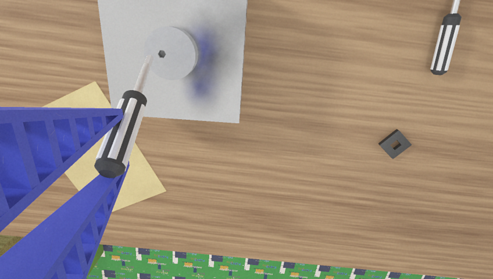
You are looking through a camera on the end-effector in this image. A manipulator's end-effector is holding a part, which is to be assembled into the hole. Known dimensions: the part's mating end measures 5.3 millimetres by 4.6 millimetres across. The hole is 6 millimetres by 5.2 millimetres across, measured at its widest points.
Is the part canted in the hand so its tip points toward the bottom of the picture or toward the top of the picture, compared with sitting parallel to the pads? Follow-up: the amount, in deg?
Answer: Up, 29°
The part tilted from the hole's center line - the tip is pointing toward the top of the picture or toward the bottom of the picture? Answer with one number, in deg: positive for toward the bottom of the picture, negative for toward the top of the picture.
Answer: -28
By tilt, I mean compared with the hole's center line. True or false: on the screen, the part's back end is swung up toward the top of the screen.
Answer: False
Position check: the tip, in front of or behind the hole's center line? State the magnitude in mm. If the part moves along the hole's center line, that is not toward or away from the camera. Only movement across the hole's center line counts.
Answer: Behind, 1 mm
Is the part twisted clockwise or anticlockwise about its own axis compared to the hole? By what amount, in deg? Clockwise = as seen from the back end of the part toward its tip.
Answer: Hard to tell from this view: somewhere between 18° clockwise and 17° anticlockwise. I'd look again from closer, or from another side.
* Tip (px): (150, 57)
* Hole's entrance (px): (161, 54)
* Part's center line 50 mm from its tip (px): (131, 108)
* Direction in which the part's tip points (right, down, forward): [0.00, -0.79, 0.62]
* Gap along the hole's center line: 23 mm
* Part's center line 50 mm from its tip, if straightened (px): (118, 67)
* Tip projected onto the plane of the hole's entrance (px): (160, 54)
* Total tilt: 29°
